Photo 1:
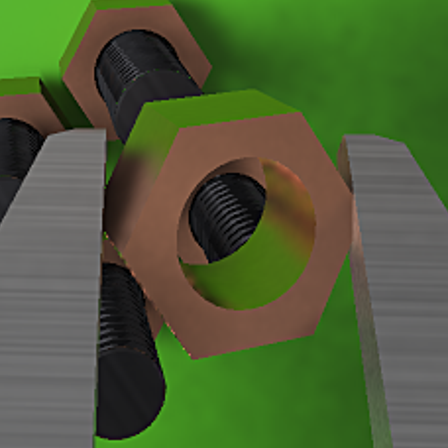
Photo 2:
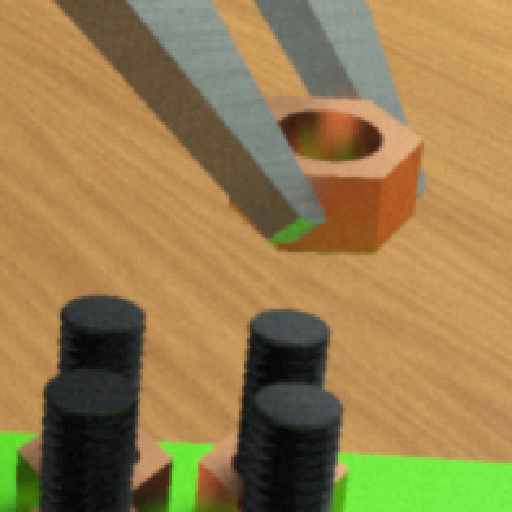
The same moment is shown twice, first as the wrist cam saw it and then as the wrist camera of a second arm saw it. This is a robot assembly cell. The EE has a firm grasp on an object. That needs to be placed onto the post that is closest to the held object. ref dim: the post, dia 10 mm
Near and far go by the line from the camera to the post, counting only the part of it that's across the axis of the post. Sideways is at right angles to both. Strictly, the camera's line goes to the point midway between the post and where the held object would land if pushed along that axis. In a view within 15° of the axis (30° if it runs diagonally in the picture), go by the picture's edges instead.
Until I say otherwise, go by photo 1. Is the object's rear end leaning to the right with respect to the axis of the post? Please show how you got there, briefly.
Leading end at (204, 196)
10 mm back along its center line: (256, 240)
If it were straight, that would be at (234, 250)
The difference has a component of 24.3 px to the right
At about 14.58 px/mm, that's 24.3 / 14.58 = 1.7 mm
Its rear end leans asin(1.7 / 10) = 10° that way, so its leading end points to the left
So: yes
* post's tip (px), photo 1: (162, 117)
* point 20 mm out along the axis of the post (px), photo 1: (201, 188)
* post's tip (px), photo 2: (298, 402)
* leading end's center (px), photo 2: (321, 211)
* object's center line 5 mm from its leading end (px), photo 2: (325, 167)
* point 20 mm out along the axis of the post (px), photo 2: (320, 226)
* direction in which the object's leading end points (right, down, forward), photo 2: [-0.10, 0.81, 0.57]
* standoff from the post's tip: 21.5 mm
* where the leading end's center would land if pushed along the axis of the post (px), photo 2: (298, 402)
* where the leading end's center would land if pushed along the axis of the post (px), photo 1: (162, 117)
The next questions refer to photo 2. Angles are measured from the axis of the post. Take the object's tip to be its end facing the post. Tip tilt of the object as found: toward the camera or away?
As found, the tip is tilted 10° away from the camera.
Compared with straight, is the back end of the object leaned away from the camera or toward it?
Toward the camera
